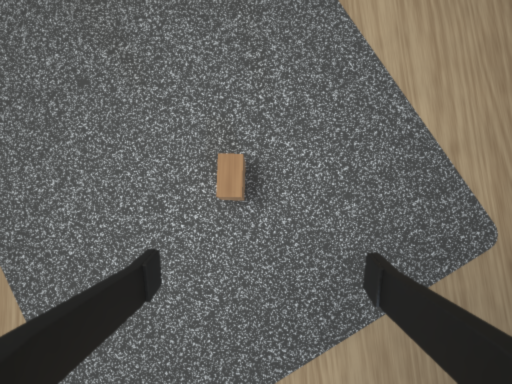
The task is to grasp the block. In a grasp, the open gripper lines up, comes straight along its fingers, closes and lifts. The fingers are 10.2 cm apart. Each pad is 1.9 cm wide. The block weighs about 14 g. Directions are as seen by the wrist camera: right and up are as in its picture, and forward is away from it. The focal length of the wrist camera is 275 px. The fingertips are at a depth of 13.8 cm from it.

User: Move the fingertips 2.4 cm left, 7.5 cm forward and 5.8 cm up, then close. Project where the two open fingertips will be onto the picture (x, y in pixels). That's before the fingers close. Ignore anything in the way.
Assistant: [163, 165] and [295, 166]

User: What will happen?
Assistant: The fingers miss it, and close on air.
